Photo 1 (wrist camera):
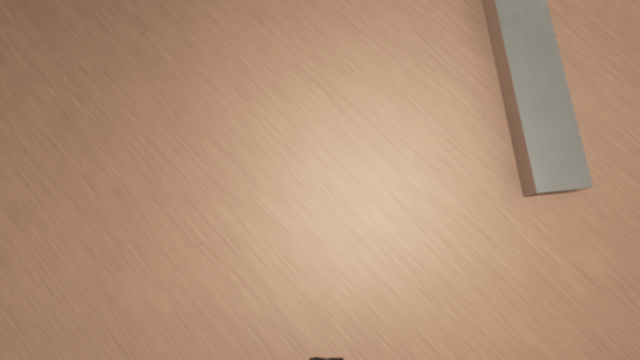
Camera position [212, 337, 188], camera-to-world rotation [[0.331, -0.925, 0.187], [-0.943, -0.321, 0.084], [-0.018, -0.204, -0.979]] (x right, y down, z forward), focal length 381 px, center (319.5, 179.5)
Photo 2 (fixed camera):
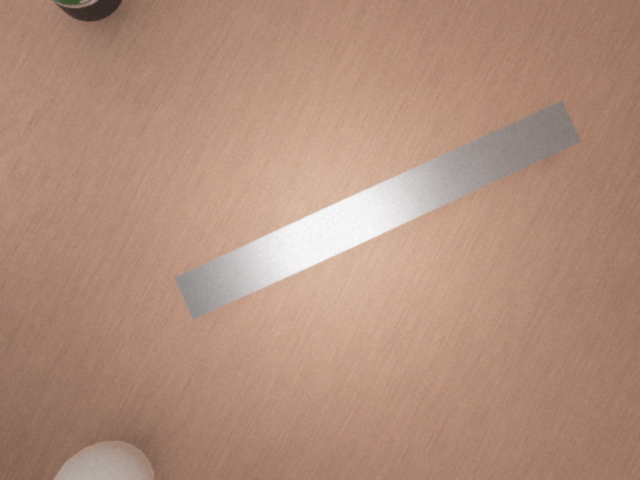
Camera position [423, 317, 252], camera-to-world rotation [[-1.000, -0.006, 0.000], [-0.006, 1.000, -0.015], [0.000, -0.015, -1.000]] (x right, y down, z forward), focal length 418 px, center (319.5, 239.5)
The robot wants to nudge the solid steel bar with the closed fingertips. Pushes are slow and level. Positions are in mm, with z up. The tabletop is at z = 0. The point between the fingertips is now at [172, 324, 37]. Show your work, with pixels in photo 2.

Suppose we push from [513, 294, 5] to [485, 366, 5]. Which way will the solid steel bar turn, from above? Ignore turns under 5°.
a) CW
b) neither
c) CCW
Center of mass: [376, 210]
Path: [169, 207] to [215, 330]
Looking along the push, its line passes 114 mm right of the center of mass.
Pushing on the right turns it counterclockwise.
Answer: c
